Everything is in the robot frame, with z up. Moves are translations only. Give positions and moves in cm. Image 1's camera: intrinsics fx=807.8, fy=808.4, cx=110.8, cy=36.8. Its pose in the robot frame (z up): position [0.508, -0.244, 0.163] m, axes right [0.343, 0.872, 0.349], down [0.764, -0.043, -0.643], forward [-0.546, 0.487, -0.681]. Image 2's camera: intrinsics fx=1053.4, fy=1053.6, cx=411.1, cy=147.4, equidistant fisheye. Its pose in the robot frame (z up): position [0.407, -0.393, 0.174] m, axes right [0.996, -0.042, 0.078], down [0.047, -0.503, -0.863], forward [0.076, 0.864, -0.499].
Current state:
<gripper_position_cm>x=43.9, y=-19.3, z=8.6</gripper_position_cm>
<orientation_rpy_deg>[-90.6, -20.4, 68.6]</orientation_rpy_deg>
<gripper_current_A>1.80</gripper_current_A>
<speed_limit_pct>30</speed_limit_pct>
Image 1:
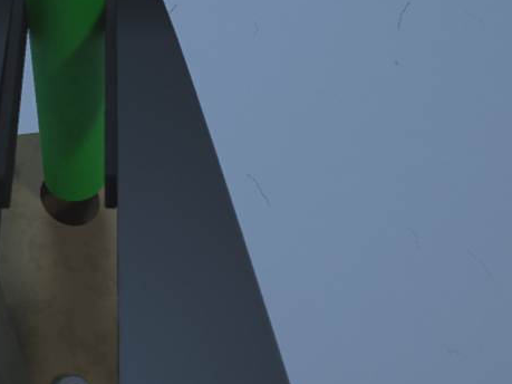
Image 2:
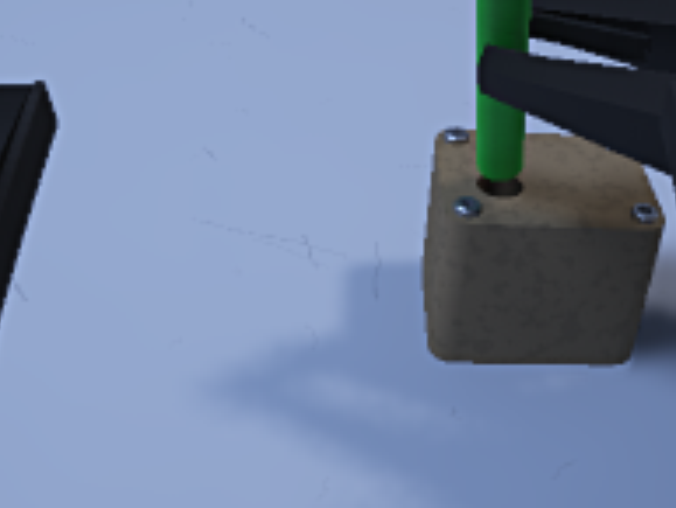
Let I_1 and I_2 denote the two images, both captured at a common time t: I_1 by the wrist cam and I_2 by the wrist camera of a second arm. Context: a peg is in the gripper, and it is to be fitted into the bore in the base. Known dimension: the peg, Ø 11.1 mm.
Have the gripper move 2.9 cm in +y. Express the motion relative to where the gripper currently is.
x=0.0, y=2.9, z=0.0
